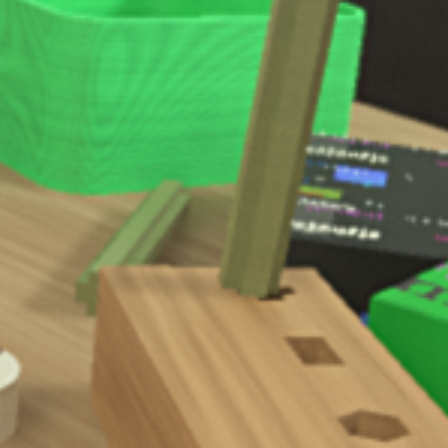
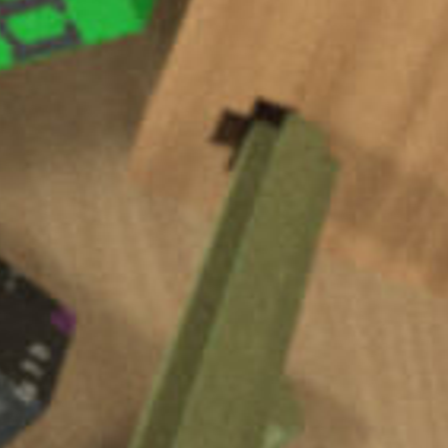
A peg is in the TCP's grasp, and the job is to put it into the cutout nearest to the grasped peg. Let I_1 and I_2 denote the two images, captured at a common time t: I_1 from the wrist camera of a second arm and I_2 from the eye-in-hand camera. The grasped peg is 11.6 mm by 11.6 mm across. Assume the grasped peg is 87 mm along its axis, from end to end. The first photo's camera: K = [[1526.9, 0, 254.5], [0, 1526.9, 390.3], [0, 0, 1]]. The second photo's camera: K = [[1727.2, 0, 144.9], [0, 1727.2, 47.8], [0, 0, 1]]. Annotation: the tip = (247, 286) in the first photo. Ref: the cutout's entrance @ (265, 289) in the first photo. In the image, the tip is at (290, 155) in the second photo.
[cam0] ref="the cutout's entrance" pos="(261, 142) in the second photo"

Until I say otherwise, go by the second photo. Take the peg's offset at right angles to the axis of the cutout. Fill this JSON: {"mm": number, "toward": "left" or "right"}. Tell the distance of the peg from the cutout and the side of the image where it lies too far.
{"mm": 3.8, "toward": "right"}
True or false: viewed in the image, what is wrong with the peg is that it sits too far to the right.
True
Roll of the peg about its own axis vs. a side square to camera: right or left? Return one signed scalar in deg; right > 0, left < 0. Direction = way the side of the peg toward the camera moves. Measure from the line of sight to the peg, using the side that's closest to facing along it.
9
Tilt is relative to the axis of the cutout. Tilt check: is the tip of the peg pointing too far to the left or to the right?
right
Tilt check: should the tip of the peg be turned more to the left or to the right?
left
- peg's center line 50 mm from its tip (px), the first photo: (297, 41)
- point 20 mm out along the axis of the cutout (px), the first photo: (277, 195)
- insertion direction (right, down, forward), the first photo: [-0.11, 0.91, 0.40]
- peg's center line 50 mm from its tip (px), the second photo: (205, 419)
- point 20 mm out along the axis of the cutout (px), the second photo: (242, 238)
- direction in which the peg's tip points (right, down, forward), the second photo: [0.24, -0.47, 0.85]
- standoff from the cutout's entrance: 0.6 mm
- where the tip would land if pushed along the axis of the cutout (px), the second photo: (291, 152)
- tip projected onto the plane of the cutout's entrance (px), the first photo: (247, 289)
